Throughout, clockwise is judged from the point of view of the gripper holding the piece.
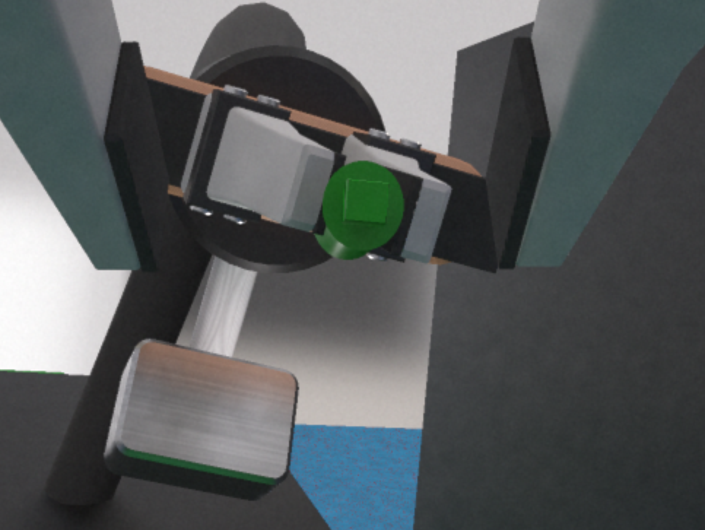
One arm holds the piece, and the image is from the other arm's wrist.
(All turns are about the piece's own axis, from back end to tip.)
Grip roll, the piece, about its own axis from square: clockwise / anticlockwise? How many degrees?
Clockwise, 9 deg
